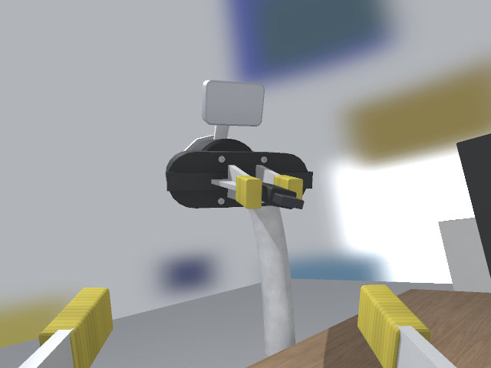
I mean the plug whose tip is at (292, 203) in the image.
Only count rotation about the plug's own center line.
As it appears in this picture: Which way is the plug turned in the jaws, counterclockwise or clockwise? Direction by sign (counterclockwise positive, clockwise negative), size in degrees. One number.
-12

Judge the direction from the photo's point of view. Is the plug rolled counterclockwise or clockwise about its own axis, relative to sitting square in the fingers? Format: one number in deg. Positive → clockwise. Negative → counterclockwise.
12

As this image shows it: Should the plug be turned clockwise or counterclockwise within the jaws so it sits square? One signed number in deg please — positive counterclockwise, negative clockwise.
12

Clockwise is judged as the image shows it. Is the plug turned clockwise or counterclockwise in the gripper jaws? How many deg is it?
clockwise, 12°
